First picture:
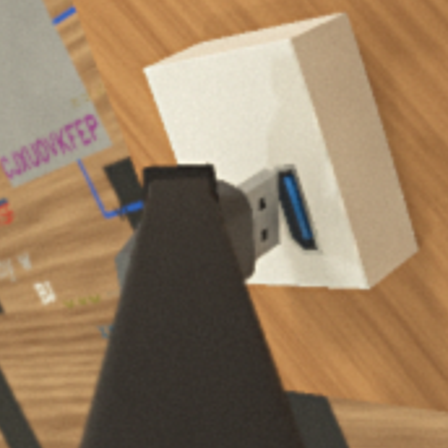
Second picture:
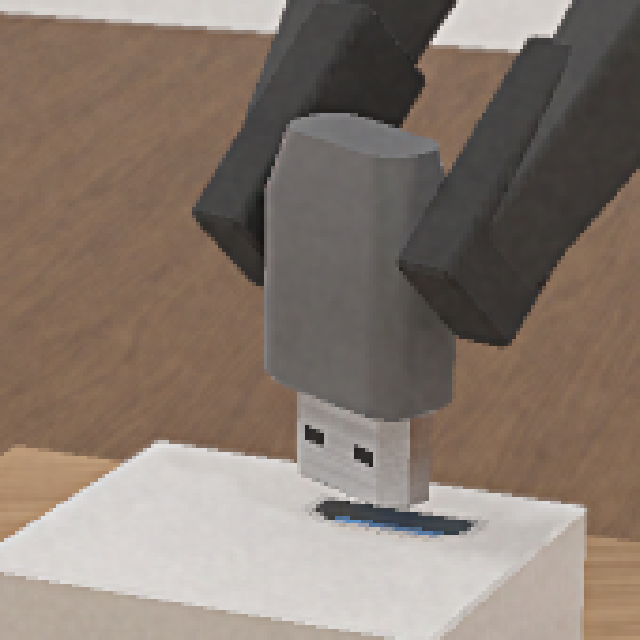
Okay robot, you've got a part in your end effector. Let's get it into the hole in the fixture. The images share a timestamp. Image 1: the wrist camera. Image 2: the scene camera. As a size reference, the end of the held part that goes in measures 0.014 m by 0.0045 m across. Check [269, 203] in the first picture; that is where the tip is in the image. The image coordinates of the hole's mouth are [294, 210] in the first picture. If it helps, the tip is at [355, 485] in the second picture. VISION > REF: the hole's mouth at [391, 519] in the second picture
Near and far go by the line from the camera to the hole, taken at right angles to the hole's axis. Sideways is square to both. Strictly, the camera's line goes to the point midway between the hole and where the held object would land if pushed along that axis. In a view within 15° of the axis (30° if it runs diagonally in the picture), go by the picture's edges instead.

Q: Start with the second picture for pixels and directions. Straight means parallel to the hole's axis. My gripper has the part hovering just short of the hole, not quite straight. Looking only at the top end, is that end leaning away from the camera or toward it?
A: Toward the camera.
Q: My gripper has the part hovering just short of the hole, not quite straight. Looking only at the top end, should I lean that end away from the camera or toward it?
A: Away from the camera.
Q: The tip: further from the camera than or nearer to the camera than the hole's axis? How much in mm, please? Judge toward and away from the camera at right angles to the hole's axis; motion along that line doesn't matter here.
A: 0.5 mm nearer
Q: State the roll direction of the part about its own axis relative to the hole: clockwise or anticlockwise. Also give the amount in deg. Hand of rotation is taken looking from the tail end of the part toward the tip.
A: 22° clockwise
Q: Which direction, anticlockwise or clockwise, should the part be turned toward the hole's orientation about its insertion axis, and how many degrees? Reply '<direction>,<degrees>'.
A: anticlockwise,22
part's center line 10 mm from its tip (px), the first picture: [229, 230]
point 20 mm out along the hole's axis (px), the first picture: [214, 262]
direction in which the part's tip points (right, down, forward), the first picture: [0.74, -0.47, 0.49]
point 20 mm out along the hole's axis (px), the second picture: [393, 297]
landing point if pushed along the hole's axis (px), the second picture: [355, 520]
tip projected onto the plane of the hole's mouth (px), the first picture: [282, 196]
